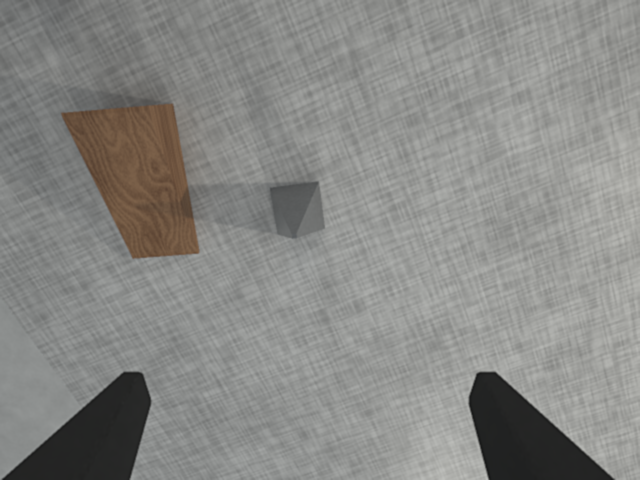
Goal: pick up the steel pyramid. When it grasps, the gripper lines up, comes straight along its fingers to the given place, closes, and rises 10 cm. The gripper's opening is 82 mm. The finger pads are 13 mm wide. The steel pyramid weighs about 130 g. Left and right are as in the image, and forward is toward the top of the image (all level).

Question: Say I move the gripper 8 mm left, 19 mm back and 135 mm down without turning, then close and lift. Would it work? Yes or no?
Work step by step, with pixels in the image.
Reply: Open fingertips: (224, 259) and (370, 260)
Their height above the table: 24 mm
Way in: clear.
Between the pads: nothing. They close 9 mm to the side of it.
Answer: No
